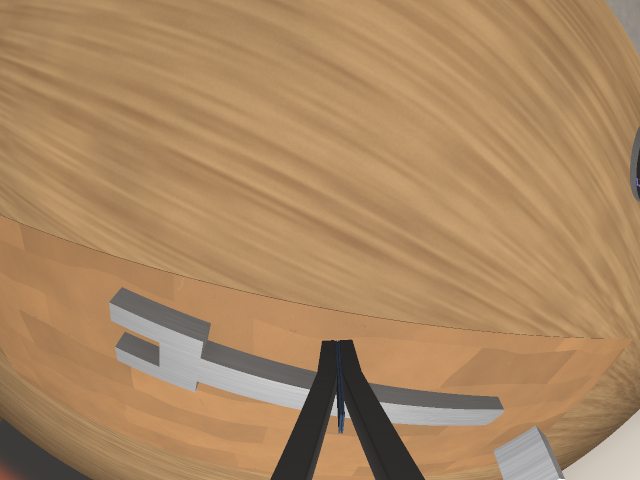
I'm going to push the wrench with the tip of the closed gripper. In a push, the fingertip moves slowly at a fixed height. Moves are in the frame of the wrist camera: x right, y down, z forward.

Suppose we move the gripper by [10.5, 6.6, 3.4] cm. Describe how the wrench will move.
It slides along with almost no turn.

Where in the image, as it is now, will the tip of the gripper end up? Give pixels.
[483, 408]

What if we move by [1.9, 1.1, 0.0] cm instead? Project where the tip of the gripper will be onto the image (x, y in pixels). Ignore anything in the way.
[378, 373]

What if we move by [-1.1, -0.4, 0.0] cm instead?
[310, 343]

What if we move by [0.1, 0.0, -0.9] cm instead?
[340, 359]

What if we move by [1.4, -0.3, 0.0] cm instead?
[368, 345]
